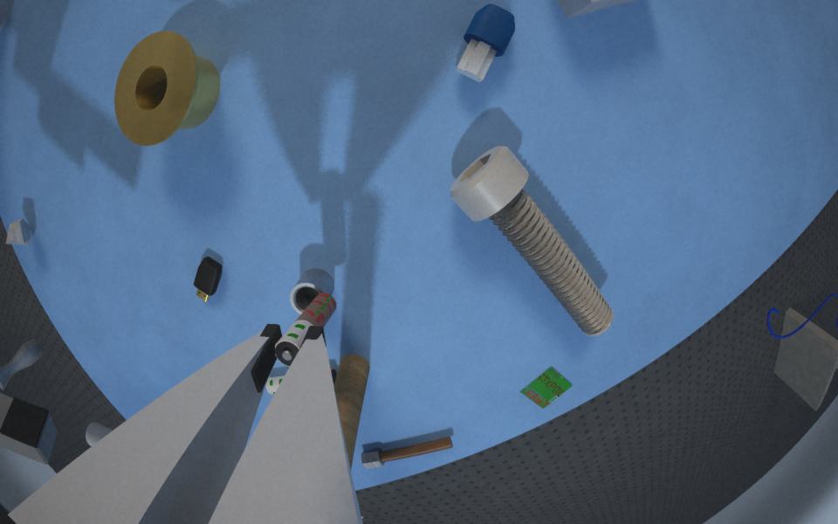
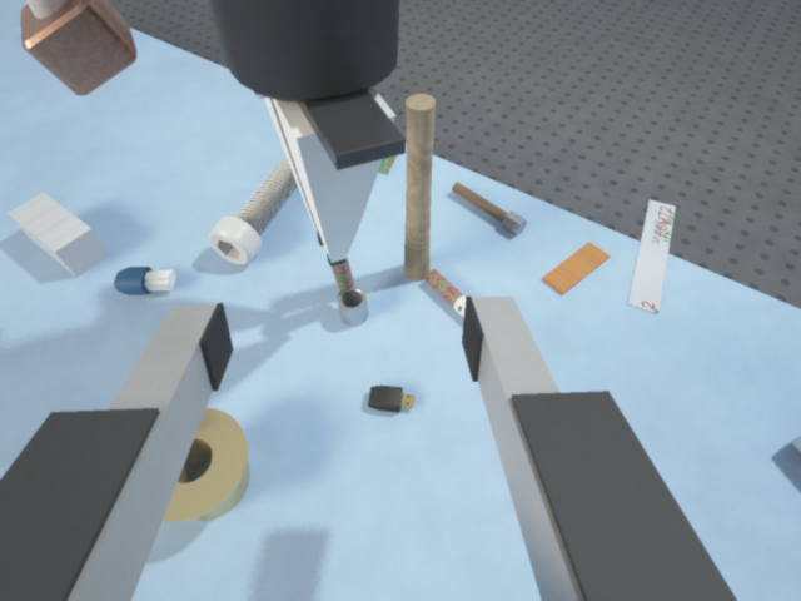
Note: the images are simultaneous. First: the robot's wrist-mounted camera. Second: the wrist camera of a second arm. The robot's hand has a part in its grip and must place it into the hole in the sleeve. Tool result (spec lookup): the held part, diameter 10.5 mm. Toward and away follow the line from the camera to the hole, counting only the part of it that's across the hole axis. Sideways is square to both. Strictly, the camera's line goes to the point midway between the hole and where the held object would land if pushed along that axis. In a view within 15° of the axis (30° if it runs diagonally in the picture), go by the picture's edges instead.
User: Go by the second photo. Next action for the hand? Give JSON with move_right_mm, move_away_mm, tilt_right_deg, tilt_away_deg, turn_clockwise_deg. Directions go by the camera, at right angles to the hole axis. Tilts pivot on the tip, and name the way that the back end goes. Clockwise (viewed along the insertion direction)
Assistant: {"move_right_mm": 2.2, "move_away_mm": -8.7, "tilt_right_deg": 4, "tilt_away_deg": 5, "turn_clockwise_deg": 0}
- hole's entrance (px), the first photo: (307, 300)
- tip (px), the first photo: (325, 303)
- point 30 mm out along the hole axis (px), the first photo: (287, 336)
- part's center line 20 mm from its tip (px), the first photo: (310, 323)
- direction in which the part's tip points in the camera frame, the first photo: [0.04, -0.27, 0.96]
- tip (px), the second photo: (345, 284)
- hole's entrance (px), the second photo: (351, 297)
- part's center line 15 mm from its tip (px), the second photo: (341, 270)
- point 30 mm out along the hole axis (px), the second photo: (346, 264)
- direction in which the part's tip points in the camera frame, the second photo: [0.06, 0.51, 0.86]
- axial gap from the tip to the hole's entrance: 2.8 mm
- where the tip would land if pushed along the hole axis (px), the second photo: (346, 287)
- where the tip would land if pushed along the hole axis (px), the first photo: (326, 300)
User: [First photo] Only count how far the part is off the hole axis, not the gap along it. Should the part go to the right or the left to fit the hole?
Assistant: It should go to the left.
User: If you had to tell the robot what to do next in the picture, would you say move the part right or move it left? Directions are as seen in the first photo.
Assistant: I'd say move it left.
